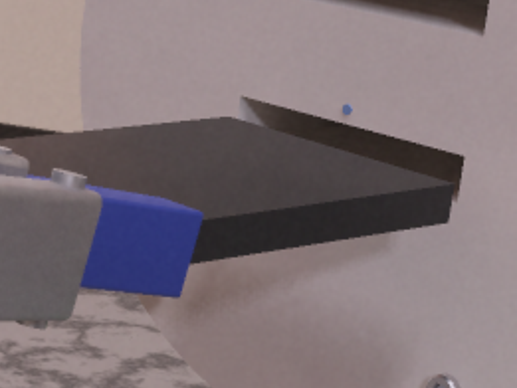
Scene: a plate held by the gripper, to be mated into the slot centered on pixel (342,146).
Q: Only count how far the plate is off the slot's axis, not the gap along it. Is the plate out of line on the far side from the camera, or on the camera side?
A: On the camera side, 10 mm.
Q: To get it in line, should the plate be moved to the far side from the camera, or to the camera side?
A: To the far side from the camera, 10 mm.
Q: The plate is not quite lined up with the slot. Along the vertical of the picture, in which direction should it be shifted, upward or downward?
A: Upward
